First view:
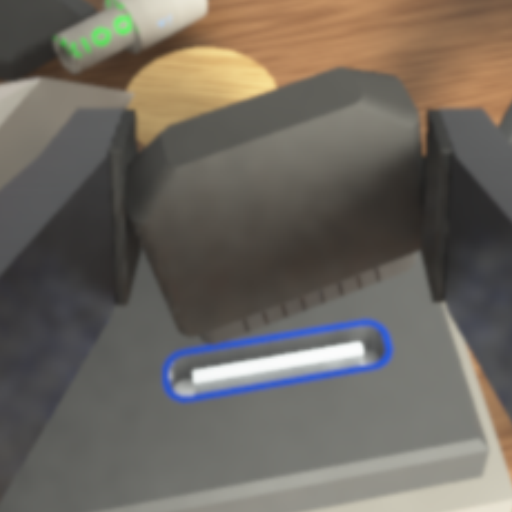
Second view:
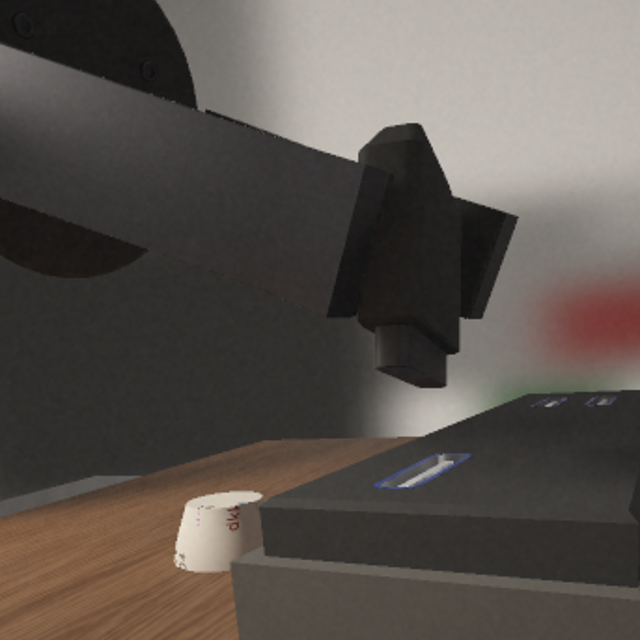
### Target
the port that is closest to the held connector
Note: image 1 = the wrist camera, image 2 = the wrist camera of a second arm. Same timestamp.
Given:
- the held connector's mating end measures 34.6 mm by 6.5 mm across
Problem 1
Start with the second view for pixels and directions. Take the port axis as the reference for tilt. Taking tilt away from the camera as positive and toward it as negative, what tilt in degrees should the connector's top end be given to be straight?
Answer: -8.7°
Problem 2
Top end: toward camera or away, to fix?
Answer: toward
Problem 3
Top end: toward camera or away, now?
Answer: away
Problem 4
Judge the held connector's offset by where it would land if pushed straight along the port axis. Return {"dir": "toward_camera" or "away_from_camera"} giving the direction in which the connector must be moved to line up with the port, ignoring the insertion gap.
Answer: {"dir": "away_from_camera"}
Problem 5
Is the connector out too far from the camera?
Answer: No
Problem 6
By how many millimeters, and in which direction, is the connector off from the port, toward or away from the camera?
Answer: 4.2 mm toward the camera
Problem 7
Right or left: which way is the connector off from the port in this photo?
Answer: It's off to the left.
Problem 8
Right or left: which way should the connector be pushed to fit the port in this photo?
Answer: It should be pushed to the right.
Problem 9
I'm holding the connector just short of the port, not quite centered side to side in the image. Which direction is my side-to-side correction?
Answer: Rightward.
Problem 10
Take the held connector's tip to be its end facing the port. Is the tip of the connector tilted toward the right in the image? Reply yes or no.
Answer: no
